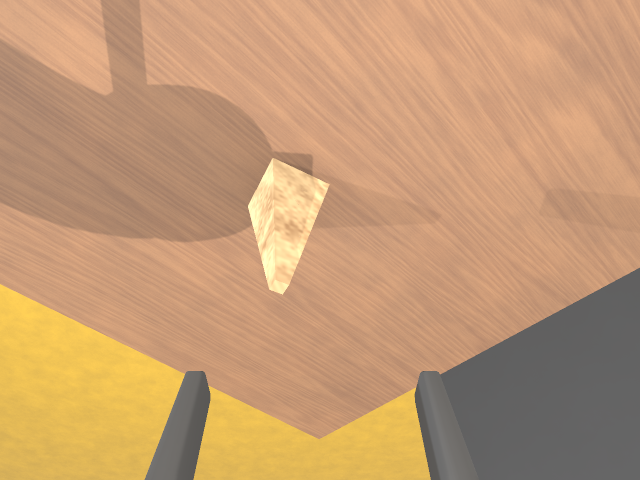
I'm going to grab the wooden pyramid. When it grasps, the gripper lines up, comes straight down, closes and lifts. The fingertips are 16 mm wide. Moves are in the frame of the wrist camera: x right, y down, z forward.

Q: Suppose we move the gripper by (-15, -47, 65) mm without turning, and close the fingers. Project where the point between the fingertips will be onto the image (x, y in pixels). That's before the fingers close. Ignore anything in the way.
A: (282, 232)

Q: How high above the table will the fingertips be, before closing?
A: 64 mm

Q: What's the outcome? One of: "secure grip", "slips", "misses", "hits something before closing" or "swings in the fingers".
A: misses

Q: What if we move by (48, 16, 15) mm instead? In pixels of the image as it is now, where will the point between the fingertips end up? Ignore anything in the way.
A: (455, 414)

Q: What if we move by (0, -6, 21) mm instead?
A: (313, 345)
